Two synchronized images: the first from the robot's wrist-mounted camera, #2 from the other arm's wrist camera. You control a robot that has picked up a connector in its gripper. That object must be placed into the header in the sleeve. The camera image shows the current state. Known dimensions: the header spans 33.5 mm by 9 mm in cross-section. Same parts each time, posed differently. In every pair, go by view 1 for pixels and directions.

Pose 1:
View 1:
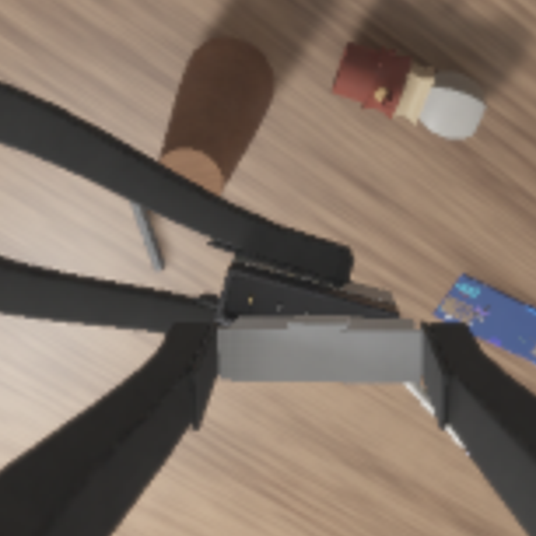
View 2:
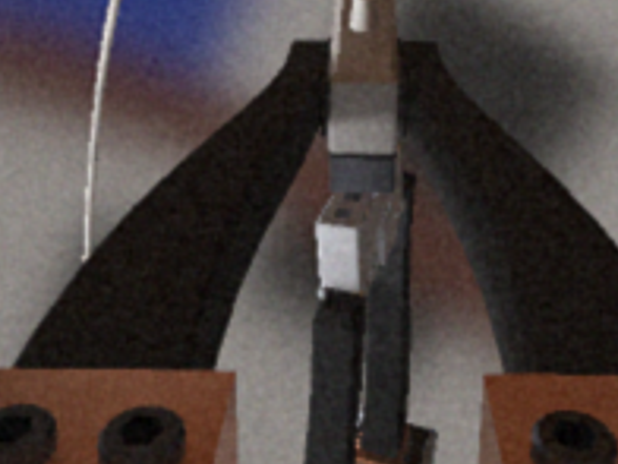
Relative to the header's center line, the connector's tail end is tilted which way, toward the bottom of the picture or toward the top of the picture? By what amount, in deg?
up, 5°
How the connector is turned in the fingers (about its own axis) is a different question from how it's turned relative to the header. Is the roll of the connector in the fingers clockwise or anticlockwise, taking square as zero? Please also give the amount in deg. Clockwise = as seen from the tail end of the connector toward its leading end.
0°
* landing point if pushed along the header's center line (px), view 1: [324, 323]

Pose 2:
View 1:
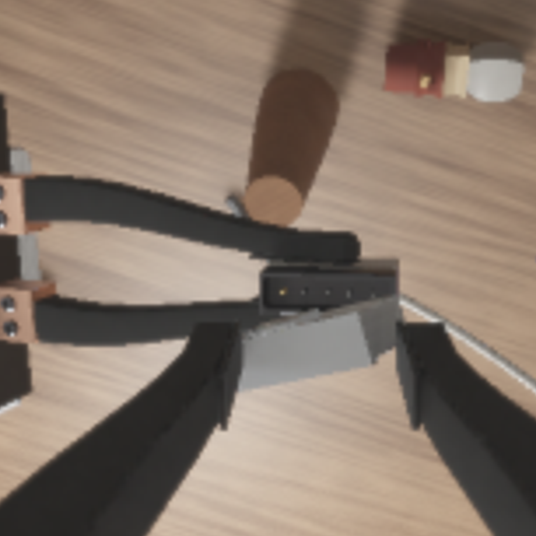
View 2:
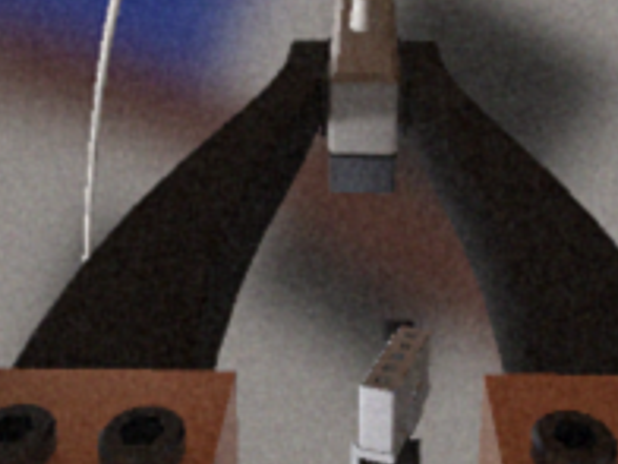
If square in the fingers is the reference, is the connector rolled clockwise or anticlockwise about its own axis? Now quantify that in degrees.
anticlockwise, 19°
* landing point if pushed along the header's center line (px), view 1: [362, 260]

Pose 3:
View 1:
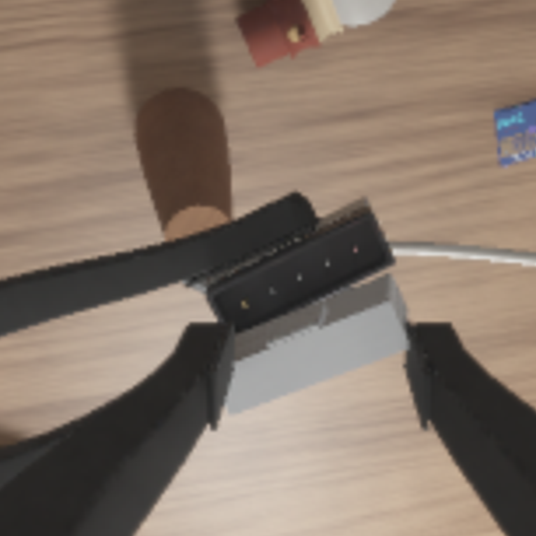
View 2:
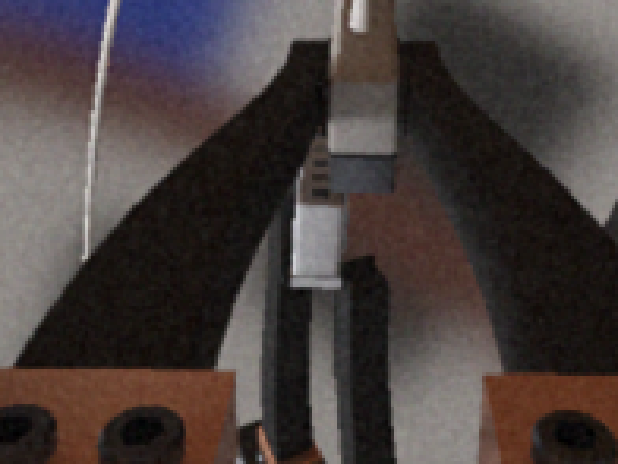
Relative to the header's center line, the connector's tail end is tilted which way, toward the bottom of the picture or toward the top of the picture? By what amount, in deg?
down, 7°
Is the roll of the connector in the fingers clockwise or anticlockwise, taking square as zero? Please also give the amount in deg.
anticlockwise, 25°
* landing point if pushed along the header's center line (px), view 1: [318, 315]

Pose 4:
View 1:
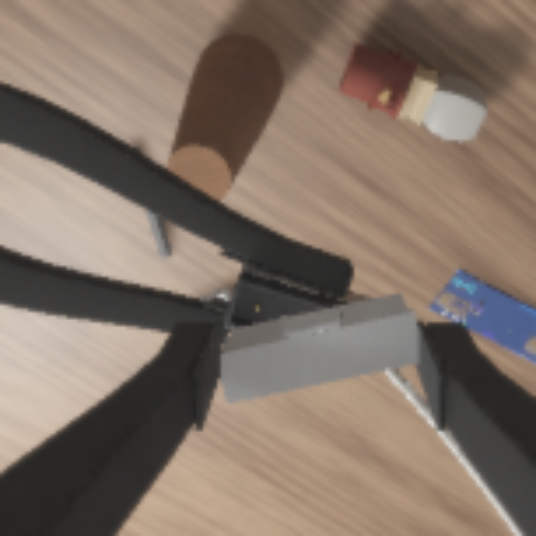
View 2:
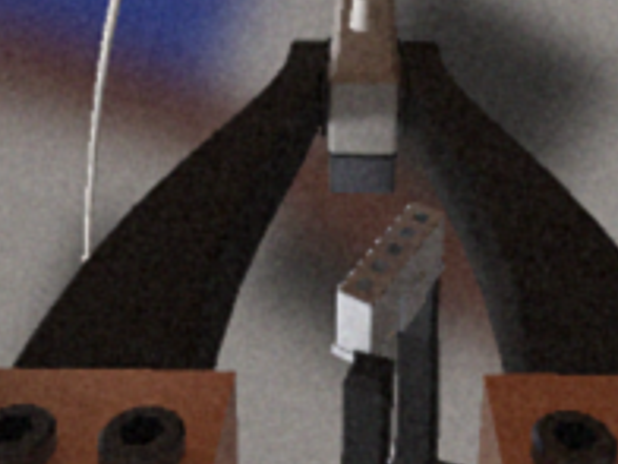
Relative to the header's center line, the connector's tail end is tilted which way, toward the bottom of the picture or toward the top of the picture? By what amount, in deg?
0°
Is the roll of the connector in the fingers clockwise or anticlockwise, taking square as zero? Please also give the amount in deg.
anticlockwise, 13°
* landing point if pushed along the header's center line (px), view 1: [319, 297]

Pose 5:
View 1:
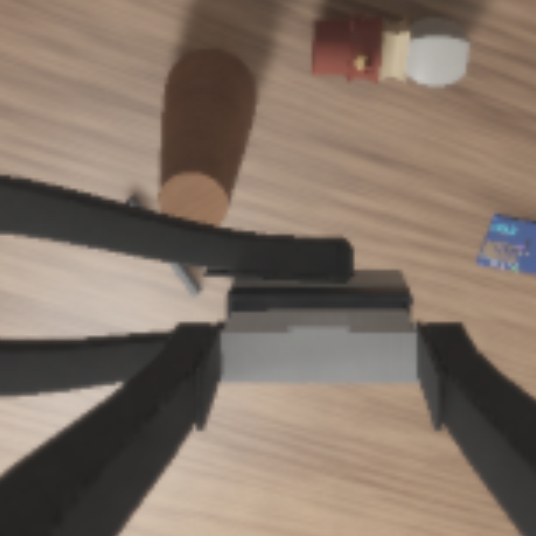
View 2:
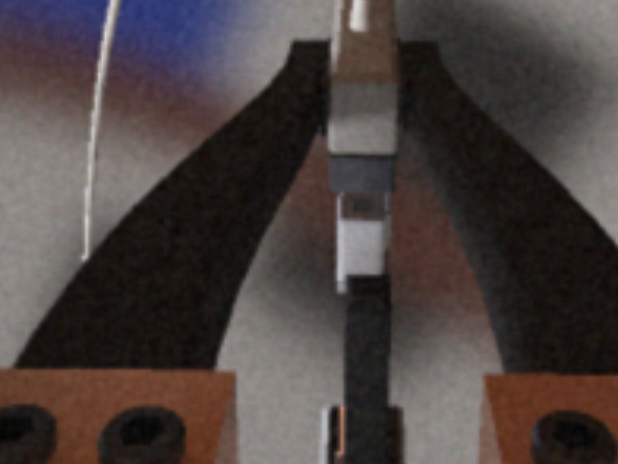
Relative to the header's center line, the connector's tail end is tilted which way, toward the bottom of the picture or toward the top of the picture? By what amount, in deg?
0°
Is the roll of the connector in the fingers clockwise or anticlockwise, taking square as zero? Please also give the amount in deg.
0°
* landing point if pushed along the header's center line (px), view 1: [319, 322]

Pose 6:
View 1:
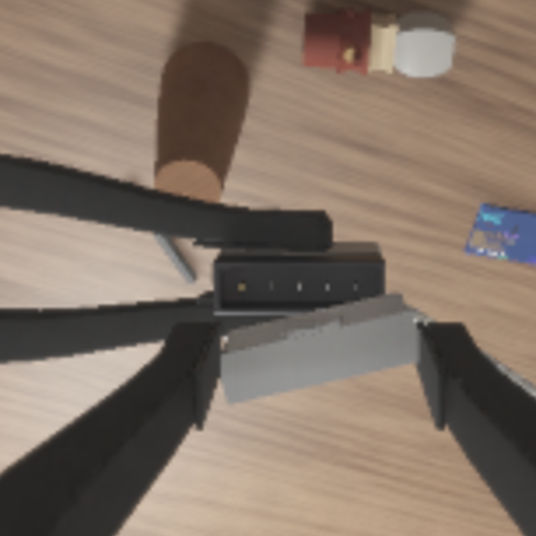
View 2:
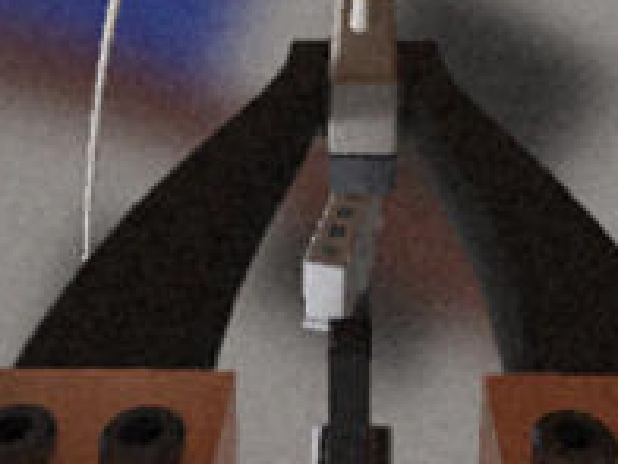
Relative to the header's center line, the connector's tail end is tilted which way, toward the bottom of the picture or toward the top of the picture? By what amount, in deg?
0°
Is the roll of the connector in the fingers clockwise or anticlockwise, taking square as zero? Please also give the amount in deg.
anticlockwise, 13°
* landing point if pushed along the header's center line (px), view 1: [318, 304]
